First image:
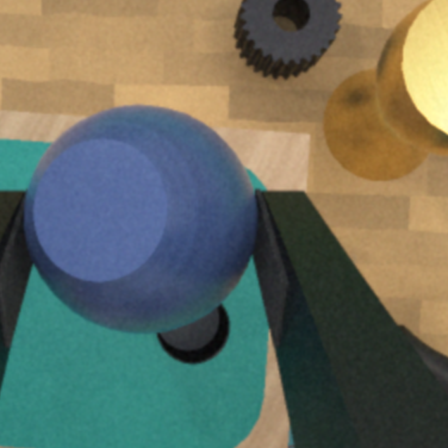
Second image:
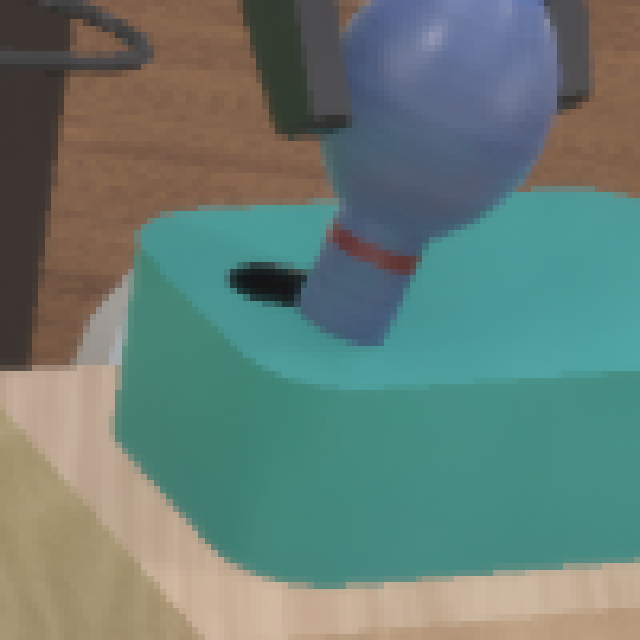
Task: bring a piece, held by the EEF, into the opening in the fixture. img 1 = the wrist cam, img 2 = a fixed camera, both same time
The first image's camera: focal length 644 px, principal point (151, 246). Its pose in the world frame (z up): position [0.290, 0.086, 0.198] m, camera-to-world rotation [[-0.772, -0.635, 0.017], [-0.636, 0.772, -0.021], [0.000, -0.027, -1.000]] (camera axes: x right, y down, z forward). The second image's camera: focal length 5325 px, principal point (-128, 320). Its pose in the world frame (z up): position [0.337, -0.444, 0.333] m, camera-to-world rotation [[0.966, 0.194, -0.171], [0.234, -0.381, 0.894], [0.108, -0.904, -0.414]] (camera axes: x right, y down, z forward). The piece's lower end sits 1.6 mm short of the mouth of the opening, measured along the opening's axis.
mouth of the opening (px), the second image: (276, 284)
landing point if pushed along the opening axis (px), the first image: (196, 233)
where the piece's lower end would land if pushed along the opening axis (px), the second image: (337, 339)
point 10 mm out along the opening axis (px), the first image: (197, 333)
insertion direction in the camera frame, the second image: [-0.11, 0.90, 0.41]
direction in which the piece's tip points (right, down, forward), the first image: [0.29, 0.03, 0.96]
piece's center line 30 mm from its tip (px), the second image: (449, 73)
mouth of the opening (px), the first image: (192, 326)
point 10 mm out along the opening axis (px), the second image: (289, 201)
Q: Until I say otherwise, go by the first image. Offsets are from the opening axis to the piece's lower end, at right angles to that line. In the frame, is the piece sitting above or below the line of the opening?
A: Above
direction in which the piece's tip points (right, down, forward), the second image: [-0.36, 0.89, 0.28]
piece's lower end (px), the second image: (339, 326)
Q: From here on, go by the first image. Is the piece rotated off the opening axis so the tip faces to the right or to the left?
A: right
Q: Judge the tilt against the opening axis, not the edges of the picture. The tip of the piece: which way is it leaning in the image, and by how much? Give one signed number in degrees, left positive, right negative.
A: -17°
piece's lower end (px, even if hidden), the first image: (197, 233)
